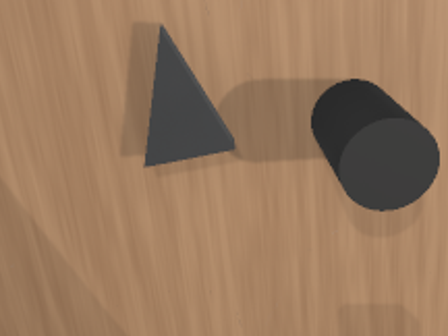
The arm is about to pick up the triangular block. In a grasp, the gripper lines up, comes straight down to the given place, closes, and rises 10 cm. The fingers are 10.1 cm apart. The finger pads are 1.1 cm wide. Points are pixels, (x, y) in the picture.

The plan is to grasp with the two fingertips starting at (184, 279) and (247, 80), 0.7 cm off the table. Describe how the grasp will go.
A finger catches its edge, and pushes it aside.
